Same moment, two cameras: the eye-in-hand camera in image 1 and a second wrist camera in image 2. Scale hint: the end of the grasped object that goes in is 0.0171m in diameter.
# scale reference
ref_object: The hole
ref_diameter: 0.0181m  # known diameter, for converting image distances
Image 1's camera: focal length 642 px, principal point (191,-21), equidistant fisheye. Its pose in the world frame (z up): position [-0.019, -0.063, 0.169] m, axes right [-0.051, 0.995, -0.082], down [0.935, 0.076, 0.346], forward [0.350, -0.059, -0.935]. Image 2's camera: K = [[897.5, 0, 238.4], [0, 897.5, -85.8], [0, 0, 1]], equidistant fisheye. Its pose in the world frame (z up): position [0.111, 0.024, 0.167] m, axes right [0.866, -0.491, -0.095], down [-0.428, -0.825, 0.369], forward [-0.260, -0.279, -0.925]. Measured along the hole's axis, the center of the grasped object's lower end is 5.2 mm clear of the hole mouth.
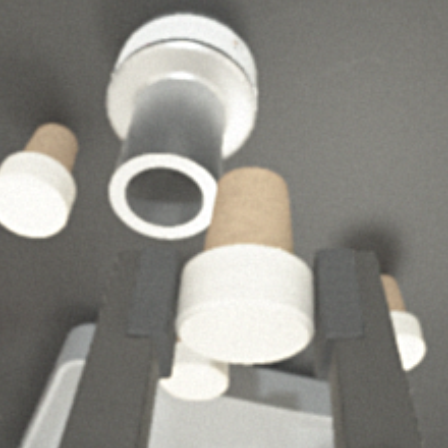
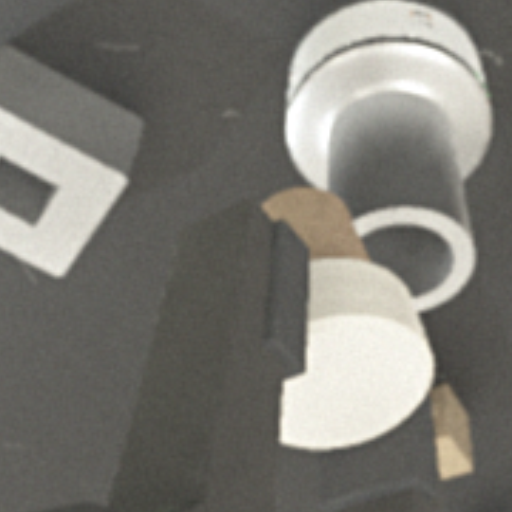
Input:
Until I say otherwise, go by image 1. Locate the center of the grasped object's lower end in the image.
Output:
(251,191)
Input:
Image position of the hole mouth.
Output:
(164,198)
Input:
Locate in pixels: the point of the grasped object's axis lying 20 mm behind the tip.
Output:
(247,271)
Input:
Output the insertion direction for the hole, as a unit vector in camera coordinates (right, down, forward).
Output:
[0.08, -0.35, 0.93]
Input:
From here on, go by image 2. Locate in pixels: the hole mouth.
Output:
(399,263)
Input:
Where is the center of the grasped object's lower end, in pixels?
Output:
(301,227)
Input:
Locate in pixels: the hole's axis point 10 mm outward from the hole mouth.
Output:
(402,307)
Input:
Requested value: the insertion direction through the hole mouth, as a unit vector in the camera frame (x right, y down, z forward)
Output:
[0.09, -0.37, 0.92]
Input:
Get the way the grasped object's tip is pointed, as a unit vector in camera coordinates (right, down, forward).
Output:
[-0.07, -0.29, 0.95]
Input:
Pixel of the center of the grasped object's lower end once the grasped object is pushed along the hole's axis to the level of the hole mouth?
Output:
(302,205)
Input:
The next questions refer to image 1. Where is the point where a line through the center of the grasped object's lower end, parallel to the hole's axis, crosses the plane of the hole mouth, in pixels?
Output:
(251,176)
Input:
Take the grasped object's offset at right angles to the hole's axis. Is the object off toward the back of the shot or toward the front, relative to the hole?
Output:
Toward the front
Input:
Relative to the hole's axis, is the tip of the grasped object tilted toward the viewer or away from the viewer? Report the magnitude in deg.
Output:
toward, 10.5 degrees
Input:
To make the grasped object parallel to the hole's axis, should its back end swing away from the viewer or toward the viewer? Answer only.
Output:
toward
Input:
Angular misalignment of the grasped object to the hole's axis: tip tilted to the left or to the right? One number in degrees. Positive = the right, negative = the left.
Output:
0.4
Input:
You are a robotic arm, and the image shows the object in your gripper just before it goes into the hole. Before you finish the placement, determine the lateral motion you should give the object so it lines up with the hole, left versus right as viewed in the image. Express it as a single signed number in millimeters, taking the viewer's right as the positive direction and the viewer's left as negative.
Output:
-18.4 mm
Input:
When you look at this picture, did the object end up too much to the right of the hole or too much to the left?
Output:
right
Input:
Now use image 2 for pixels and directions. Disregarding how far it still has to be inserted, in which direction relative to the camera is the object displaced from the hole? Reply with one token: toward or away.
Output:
toward
